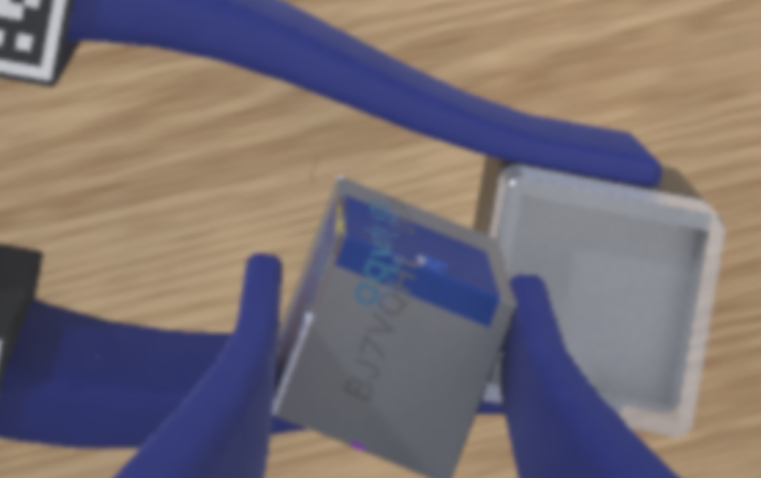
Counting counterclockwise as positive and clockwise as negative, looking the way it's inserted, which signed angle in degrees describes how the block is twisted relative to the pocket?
-11°
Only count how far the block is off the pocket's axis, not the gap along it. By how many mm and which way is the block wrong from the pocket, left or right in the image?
26 mm left
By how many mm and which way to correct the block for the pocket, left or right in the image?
26 mm right
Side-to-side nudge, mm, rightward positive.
26 mm
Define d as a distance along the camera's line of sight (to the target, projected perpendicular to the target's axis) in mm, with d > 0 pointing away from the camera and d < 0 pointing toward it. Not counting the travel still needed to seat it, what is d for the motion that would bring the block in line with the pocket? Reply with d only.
18
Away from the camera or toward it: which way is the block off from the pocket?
toward
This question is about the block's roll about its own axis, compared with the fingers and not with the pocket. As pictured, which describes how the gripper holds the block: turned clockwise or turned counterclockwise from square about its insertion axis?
It's held turned clockwise from square.
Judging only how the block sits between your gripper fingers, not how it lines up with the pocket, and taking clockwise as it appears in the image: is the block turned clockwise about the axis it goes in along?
Yes
